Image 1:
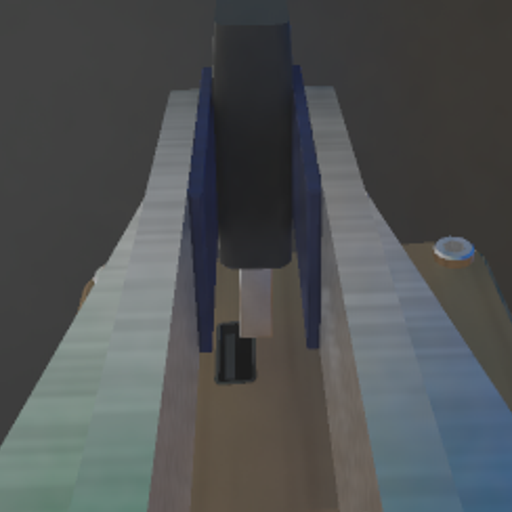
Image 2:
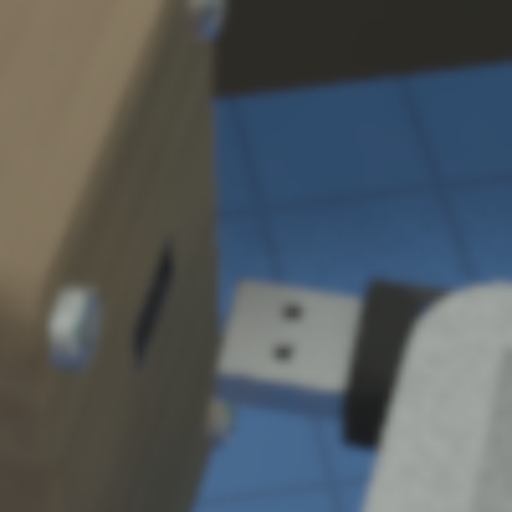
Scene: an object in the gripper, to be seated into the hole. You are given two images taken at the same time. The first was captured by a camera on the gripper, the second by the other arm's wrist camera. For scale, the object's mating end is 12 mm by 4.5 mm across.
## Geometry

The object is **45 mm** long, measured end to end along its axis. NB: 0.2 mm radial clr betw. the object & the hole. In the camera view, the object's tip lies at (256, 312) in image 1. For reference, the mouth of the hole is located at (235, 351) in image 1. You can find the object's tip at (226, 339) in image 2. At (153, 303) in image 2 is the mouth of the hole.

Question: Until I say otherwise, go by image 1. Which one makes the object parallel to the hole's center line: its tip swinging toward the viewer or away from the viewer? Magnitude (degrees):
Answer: away, 3 degrees
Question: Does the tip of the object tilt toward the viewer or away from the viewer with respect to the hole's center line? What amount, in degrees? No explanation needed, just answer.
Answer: toward, 3 degrees
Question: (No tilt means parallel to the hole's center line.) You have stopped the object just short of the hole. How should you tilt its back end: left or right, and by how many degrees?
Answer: Left, 4°
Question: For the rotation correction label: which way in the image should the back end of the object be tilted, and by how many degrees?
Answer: Left, 4°
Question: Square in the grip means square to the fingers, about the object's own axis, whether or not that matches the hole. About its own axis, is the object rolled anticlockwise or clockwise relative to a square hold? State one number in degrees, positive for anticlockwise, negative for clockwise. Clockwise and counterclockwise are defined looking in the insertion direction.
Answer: 0
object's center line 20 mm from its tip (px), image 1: (254, 189)
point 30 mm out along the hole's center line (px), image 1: (215, 175)
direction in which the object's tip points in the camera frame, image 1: [0.01, 0.91, 0.42]
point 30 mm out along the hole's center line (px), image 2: (476, 352)
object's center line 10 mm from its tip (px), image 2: (332, 356)
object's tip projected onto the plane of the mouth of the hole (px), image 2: (156, 328)
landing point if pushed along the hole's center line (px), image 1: (259, 348)
